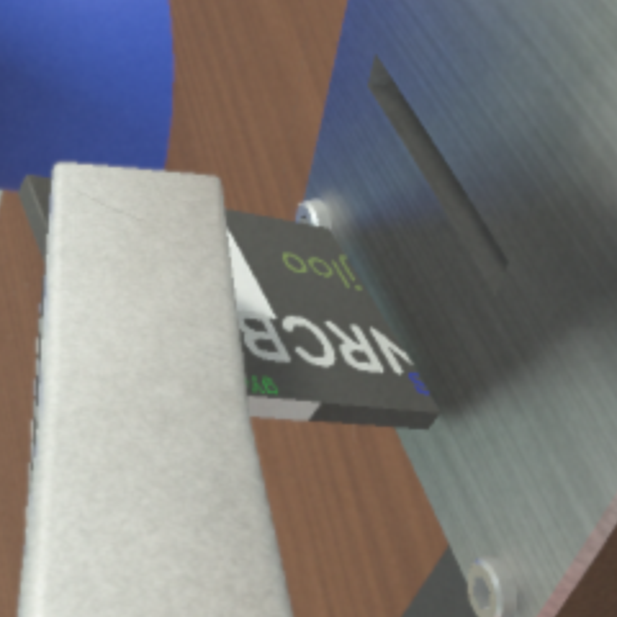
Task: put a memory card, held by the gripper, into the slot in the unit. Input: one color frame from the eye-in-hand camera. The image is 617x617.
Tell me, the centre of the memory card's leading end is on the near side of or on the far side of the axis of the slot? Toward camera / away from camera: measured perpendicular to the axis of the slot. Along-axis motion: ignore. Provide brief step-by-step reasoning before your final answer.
Leading end at (377, 323), slot at (432, 165)
Gap along the axis ≈ 0.9 mm
Pushed straight in, it lands at (386, 321)
Its miss has a component of 68.0 px to the far side
Scale that way ≈ 5.11 px/mm
Offset = 68.0 / 5.11 = 13.3 mm
=> far side

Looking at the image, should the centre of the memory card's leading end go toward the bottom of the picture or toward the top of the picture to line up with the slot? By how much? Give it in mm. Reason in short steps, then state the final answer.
Leading end at (377, 323), slot at (432, 165)
Gap along the axis ≈ 0.9 mm
Pushed straight in, it lands at (386, 321)
Its miss has a component of 148.3 px toward the bottom of the picture
Scale that way ≈ 11.79 px/mm
Offset = 148.3 / 11.79 = 12.6 mm
=> 12.6 mm up

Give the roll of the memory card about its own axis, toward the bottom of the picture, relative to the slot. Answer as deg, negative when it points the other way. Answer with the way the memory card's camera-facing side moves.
-3

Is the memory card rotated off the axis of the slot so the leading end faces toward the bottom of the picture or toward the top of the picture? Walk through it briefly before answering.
Leading end at (377, 323)
10 mm back along its center line: (289, 310)
If it were straight, that would be at (274, 339)
The difference has a component of 27.9 px toward the top of the picture
At about 11.61 px/mm, that's 27.9 / 11.61 = 2.4 mm
Its tail end leans asin(2.4 / 10) = 14° that way, so its leading end points toward the bottom of the picture
=> down

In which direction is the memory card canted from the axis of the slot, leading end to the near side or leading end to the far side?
far side

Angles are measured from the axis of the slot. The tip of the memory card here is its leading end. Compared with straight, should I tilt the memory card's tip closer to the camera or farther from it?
Closer to the camera.

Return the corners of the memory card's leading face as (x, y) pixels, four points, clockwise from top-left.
(330, 228), (442, 413), (429, 430), (319, 244)

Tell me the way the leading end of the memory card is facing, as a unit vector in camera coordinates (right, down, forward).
[0.87, 0.08, 0.49]

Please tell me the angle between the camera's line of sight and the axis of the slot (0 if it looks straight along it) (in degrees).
63

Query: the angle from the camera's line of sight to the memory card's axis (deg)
50

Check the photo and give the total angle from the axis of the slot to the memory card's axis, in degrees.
22
